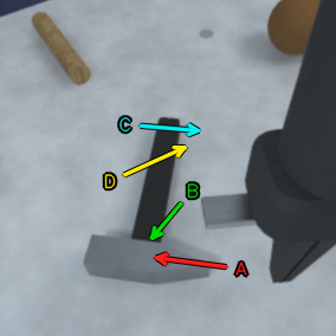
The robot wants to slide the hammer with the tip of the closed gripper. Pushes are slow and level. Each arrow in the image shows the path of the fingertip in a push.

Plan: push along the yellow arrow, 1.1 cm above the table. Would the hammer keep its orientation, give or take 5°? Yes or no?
No
